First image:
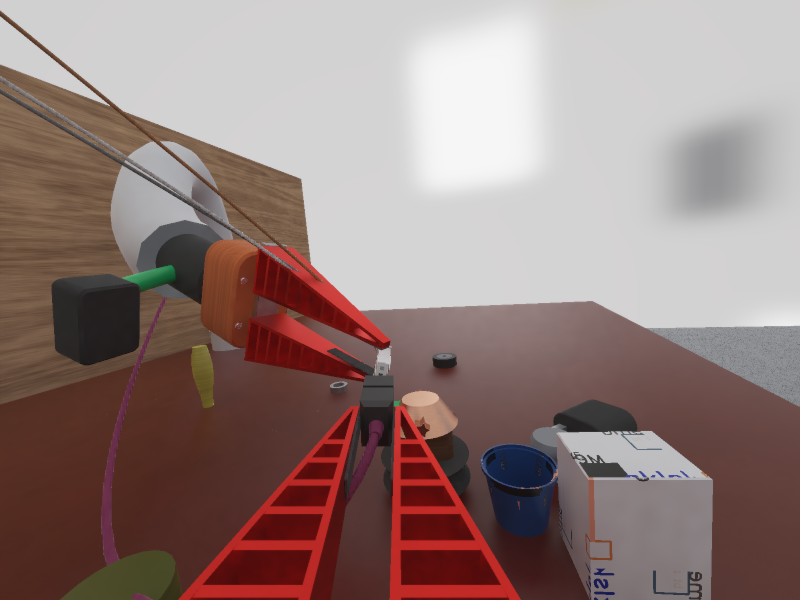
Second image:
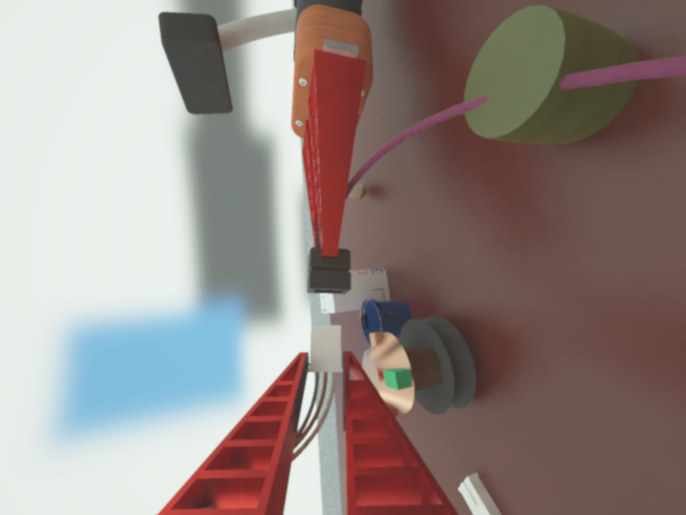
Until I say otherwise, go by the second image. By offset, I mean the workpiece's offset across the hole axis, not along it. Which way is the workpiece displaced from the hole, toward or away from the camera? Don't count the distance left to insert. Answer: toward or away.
toward
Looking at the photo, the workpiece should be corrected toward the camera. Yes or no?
No
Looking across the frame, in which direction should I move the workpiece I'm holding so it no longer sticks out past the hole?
To the right.
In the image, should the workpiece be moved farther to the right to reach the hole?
Yes
